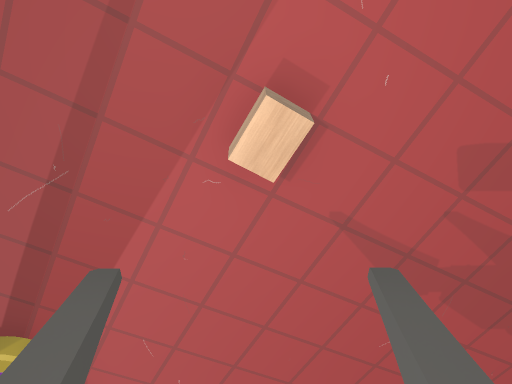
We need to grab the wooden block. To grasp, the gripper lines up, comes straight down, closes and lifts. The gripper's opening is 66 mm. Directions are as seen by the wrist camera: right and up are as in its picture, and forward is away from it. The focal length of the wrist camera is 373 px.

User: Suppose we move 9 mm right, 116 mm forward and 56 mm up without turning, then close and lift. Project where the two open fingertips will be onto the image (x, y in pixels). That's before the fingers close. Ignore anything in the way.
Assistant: (209, 131) and (323, 132)

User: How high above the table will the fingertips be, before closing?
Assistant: 10 mm

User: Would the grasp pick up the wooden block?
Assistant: Yes.
